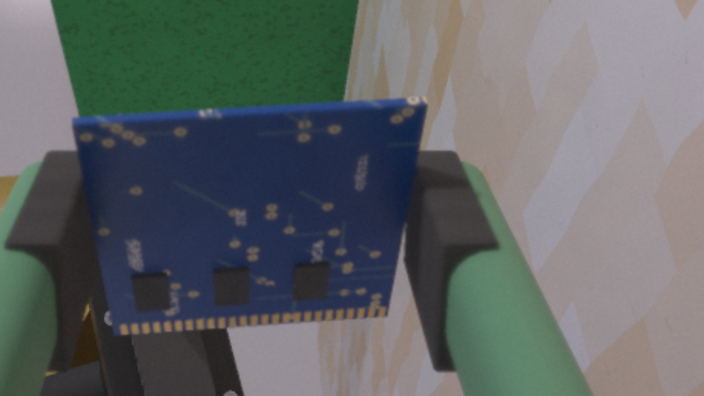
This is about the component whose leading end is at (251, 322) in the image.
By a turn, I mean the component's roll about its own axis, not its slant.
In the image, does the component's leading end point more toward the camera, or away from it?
away
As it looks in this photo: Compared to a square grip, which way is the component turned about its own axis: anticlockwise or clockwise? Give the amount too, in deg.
4 degrees anticlockwise
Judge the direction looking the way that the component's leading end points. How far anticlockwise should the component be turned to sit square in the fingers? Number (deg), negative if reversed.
-4
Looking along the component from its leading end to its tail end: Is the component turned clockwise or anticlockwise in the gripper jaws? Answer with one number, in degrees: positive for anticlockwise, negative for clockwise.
-4
